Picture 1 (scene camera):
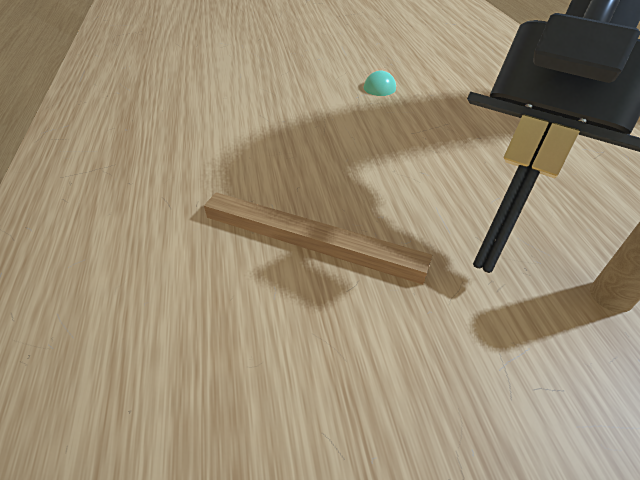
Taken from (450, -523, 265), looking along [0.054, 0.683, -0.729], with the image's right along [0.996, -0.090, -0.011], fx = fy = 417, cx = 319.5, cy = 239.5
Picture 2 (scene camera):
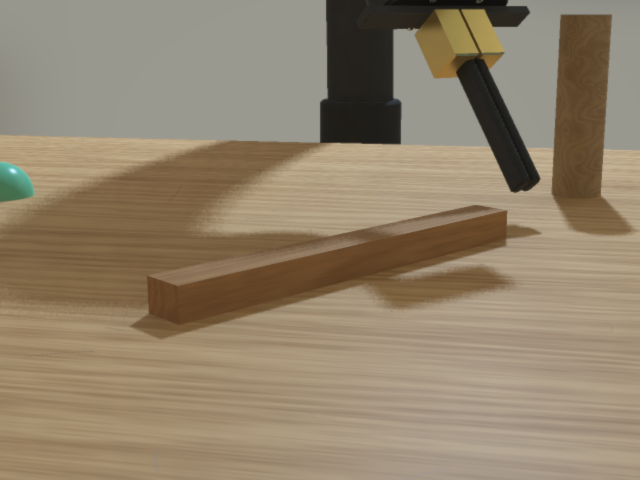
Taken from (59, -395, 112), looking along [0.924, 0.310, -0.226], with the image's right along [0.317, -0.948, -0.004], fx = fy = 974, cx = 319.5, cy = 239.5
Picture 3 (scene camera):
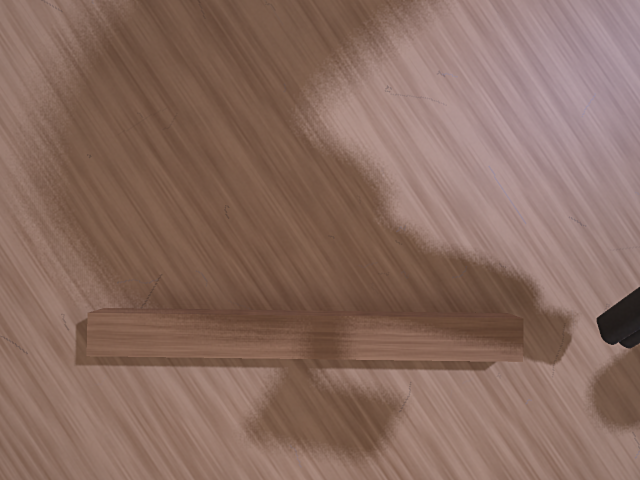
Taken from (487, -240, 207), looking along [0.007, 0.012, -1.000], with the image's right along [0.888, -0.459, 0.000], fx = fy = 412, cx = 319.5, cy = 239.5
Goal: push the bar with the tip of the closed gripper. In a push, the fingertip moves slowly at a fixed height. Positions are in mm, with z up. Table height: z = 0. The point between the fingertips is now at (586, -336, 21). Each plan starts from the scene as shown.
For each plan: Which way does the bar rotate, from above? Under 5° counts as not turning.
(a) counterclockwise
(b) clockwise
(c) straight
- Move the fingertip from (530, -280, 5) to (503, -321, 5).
b
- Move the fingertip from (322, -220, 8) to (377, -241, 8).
c
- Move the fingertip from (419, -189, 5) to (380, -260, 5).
a
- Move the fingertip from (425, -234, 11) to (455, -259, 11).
c
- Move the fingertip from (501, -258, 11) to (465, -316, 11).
b
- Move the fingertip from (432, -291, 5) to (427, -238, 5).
b
